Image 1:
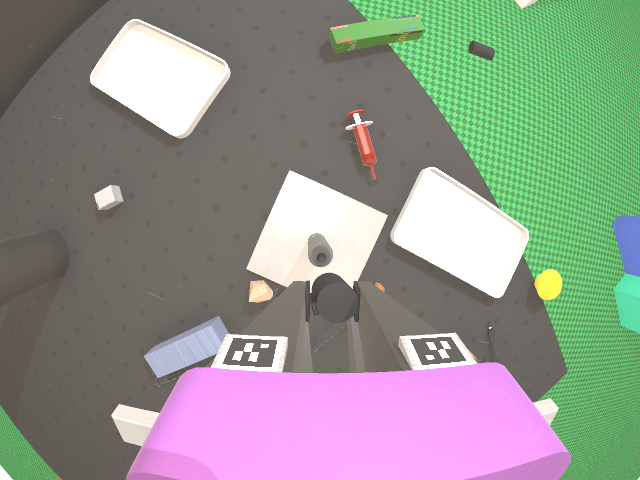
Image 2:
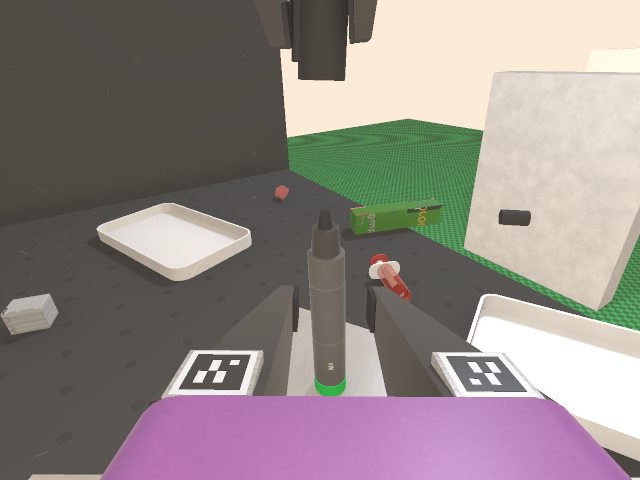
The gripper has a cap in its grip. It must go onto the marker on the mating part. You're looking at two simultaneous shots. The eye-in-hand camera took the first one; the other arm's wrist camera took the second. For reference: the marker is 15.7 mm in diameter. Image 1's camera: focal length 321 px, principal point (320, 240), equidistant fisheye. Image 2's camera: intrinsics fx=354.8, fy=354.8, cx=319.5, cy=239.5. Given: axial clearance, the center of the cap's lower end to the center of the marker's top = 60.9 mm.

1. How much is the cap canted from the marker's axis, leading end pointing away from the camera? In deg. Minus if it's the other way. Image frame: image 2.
-3
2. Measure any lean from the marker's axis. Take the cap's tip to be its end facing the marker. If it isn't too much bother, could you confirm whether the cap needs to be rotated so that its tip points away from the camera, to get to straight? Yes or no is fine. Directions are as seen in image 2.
Yes
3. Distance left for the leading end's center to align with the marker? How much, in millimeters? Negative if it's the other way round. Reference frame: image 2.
0.5
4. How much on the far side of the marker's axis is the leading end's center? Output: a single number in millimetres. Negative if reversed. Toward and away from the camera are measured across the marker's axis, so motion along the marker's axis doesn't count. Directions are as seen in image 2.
-7.7
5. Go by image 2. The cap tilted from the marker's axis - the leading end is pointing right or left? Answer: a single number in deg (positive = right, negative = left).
-3
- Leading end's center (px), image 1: (328, 289)
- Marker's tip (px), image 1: (322, 259)
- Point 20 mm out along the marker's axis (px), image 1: (323, 264)
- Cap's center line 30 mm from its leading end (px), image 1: (336, 302)
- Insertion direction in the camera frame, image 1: [-0.04, -0.09, 0.99]
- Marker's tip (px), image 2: (324, 209)
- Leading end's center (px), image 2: (321, 80)
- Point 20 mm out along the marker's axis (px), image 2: (323, 171)
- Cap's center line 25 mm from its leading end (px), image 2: (323, 8)
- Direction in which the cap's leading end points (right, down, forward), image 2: [-0.02, 0.91, 0.42]
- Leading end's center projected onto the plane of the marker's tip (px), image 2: (325, 215)
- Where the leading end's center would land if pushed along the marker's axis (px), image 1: (323, 269)
